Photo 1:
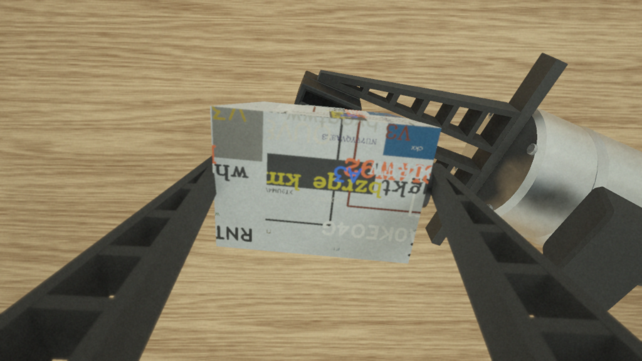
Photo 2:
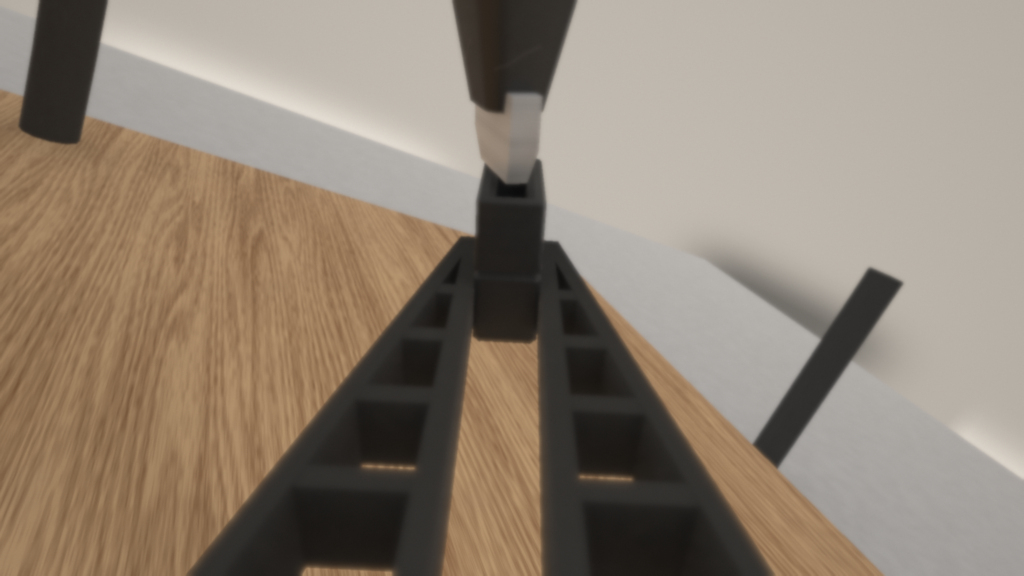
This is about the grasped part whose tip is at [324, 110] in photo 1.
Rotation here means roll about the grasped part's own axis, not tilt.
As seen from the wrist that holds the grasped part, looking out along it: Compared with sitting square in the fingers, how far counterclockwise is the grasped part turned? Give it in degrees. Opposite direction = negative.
-3.2
